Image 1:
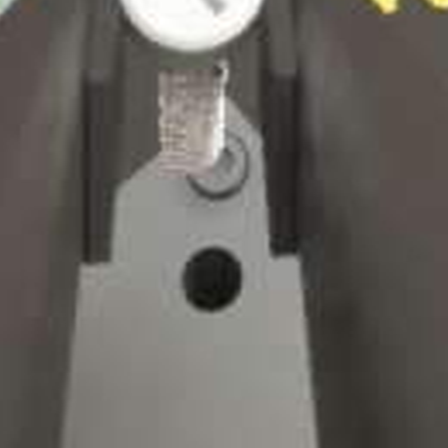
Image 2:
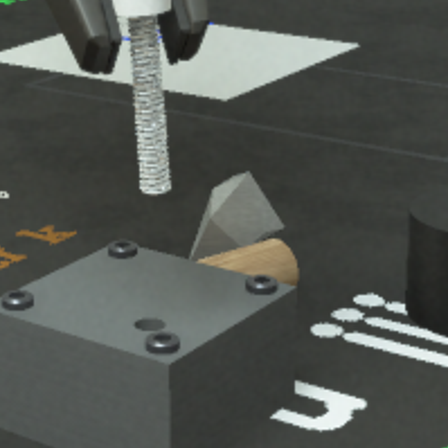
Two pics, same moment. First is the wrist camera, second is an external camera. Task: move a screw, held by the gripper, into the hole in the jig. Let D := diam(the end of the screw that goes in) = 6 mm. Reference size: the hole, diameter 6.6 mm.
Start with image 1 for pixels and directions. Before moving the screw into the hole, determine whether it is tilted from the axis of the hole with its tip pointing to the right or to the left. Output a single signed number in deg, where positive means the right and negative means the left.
-4

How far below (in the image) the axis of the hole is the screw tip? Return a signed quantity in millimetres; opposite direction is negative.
-5.0
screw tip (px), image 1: [191, 142]
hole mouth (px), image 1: [212, 279]
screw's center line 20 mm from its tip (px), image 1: [191, 70]
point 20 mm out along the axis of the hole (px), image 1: [199, 227]
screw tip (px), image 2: [156, 189]
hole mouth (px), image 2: [149, 324]
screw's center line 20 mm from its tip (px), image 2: [148, 91]
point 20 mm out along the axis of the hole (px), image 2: [149, 232]
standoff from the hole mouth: 30.5 mm
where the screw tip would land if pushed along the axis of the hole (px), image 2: [156, 334]
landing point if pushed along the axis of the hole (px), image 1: [212, 229]

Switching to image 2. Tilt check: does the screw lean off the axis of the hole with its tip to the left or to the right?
right

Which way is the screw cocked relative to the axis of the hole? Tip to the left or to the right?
right
